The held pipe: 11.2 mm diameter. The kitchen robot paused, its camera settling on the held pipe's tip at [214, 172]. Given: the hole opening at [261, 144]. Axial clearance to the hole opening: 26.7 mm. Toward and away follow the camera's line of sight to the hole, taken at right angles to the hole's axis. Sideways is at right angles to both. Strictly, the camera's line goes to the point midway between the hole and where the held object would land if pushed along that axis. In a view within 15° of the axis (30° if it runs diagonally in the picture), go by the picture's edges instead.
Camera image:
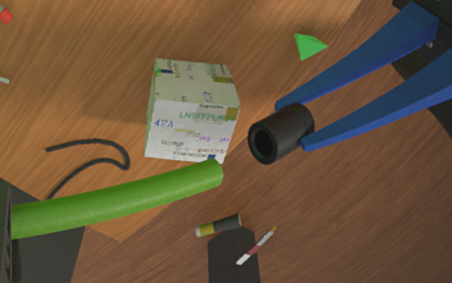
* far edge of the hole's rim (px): [254, 148]
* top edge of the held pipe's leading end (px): [209, 158]
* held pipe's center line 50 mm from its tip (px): [89, 207]
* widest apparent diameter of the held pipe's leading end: 29 px
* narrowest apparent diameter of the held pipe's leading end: 16 px
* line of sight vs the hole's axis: 51 degrees
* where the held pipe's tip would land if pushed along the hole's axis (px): [263, 146]
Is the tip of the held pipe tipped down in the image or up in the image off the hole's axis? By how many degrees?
down, 5 degrees
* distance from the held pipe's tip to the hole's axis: 1.6 mm
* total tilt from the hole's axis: 6 degrees
